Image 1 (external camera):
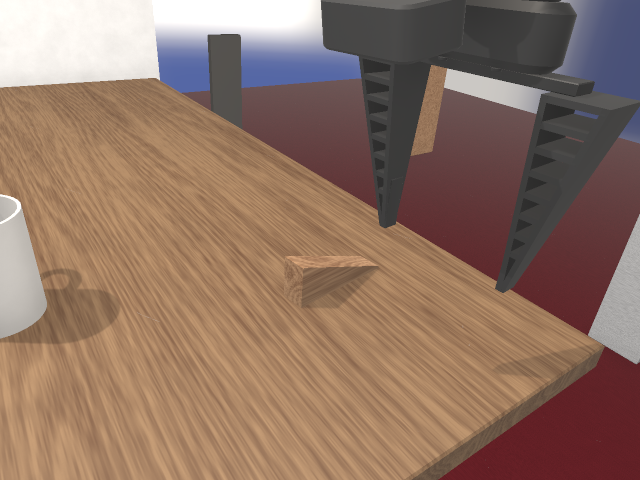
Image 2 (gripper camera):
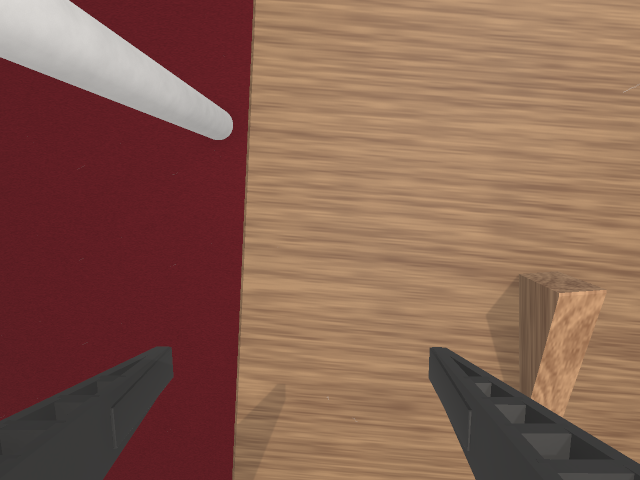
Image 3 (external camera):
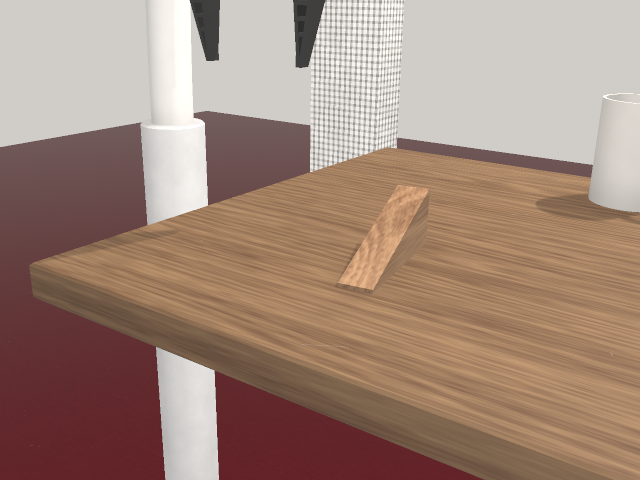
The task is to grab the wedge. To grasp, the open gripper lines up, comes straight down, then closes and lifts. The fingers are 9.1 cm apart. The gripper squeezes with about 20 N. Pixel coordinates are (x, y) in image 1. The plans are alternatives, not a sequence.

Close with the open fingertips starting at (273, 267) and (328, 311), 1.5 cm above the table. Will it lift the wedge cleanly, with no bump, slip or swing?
Yes.

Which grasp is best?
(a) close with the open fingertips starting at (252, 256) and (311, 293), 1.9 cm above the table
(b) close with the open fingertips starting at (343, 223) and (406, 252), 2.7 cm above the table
(a)

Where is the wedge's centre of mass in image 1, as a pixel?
(322, 274)

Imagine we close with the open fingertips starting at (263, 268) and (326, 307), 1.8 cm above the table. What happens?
It's held firmly, and lifts cleanly.

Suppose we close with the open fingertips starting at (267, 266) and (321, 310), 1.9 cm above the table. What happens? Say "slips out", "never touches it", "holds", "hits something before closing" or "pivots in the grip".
holds

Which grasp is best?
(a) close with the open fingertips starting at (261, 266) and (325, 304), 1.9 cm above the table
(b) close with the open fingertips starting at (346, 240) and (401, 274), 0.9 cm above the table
(a)

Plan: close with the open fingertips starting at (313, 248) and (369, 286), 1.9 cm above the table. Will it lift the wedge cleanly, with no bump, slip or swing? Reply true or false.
true
